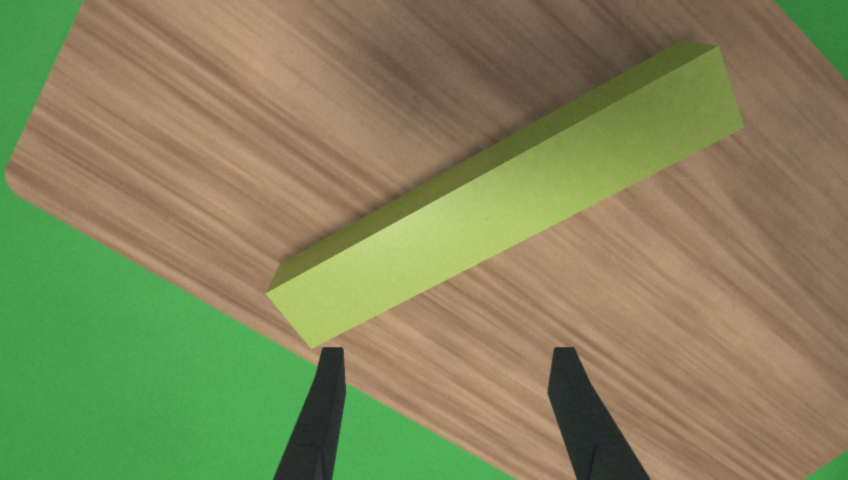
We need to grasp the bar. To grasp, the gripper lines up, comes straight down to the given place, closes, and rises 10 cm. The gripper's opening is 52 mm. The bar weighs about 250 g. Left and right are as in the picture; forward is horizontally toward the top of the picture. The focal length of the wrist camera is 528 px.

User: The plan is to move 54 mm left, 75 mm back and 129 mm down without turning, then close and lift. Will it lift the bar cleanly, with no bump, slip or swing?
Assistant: No.

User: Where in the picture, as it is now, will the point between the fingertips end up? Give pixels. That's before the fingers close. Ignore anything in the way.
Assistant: (328, 327)

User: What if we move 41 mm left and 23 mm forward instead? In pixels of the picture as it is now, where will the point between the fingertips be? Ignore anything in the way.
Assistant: (273, 294)

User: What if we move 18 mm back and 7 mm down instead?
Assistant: (445, 406)

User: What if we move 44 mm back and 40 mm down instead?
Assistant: (438, 397)
